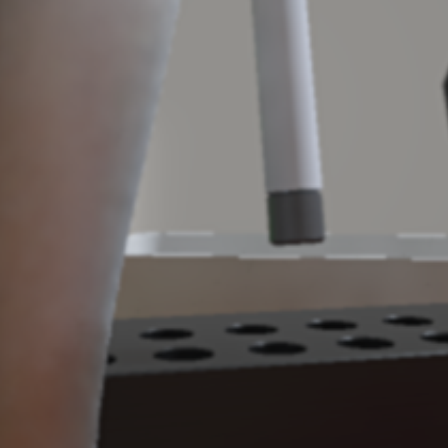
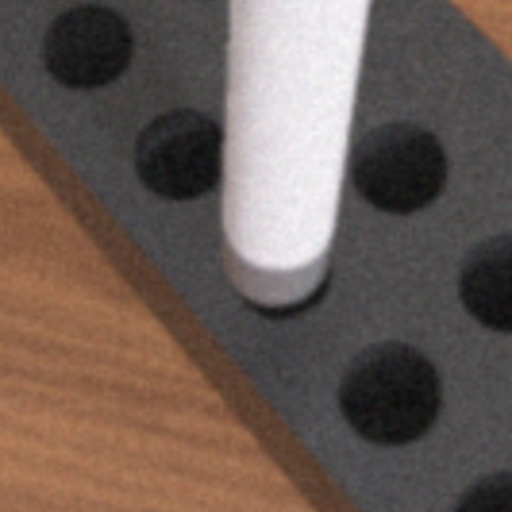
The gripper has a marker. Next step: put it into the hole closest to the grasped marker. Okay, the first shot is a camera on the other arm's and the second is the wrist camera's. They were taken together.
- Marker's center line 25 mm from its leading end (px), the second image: [284, 156]
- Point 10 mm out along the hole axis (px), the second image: [280, 243]
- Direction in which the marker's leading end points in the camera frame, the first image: [0.07, 0.98, -0.16]
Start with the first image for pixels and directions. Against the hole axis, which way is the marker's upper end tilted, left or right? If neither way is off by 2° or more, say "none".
Left
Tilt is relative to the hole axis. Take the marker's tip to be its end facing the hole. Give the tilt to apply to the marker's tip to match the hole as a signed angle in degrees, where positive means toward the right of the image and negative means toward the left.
-4°
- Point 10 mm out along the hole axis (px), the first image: [276, 298]
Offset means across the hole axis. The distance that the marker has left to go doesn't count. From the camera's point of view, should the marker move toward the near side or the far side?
Toward the far side.
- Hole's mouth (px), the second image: [281, 267]
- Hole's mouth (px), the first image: [277, 348]
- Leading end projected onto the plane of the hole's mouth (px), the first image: [298, 350]
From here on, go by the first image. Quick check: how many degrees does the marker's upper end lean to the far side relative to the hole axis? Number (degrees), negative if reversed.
6
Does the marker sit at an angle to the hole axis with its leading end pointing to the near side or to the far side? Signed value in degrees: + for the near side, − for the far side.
6
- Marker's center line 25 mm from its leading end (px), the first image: [288, 124]
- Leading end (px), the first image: [297, 244]
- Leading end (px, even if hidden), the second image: [274, 256]
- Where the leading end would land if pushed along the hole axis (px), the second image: [278, 308]
